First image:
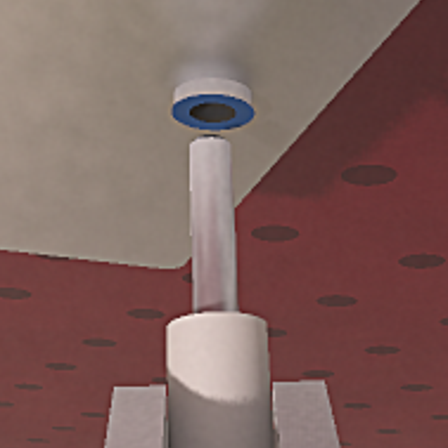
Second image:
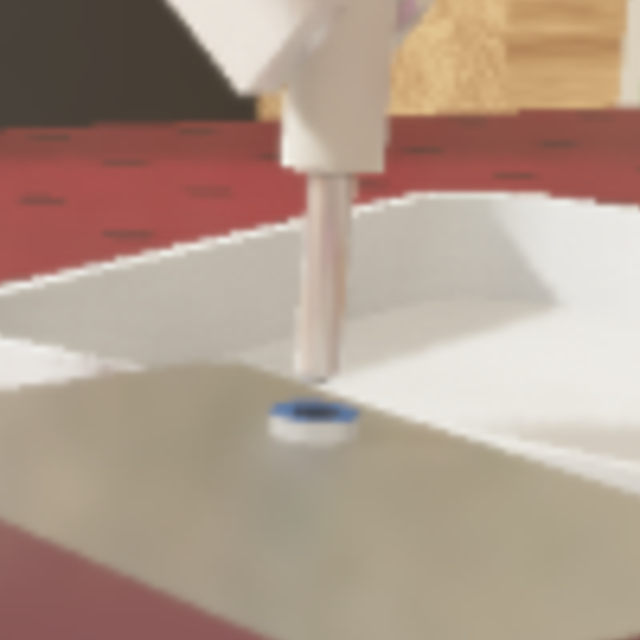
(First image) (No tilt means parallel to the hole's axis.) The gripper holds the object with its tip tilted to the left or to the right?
The tip is tilted to the left.

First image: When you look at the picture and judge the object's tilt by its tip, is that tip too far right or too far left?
The tip is too far left.
